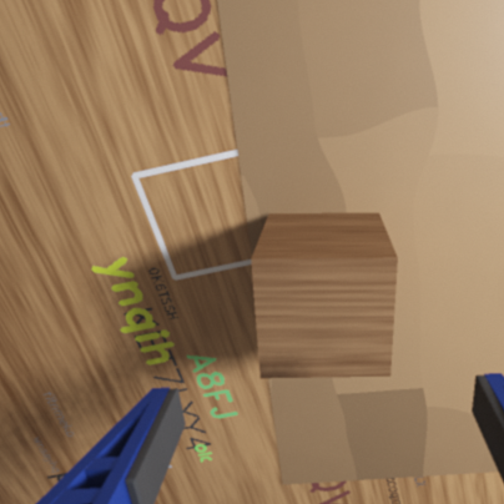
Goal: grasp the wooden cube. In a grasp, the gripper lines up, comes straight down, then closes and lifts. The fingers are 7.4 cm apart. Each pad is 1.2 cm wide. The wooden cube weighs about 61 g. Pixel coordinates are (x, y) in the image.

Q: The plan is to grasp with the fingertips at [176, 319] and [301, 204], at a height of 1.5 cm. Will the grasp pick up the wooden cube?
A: No.
